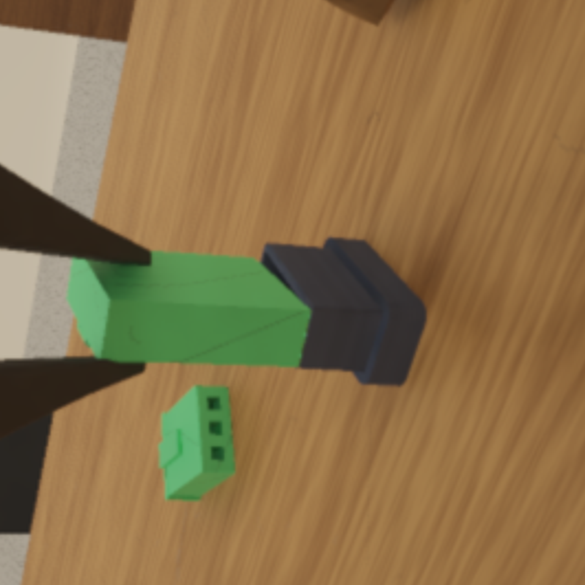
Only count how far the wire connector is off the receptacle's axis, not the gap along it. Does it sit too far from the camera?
No.
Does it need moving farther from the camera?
Yes.
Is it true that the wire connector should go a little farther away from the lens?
Yes
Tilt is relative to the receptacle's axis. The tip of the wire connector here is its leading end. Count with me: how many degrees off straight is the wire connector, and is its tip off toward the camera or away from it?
2 degrees, away from the camera.
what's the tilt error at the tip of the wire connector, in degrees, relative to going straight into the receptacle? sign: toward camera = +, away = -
-2°
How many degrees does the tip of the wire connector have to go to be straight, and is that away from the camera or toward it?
2°, toward the camera
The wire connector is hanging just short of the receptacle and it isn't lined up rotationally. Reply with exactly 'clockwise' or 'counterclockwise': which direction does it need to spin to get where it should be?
clockwise
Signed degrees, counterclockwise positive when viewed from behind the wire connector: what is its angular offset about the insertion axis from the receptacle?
+7
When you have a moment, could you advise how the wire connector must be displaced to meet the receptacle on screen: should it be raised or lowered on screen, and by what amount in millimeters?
Raised, 1 mm
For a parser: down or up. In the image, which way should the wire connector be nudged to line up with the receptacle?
up
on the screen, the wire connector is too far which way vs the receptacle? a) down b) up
a
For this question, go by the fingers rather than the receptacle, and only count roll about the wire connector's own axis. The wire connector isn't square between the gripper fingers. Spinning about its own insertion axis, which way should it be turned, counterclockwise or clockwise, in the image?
counterclockwise
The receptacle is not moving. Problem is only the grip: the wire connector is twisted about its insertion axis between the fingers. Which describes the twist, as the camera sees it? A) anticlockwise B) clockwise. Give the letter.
B
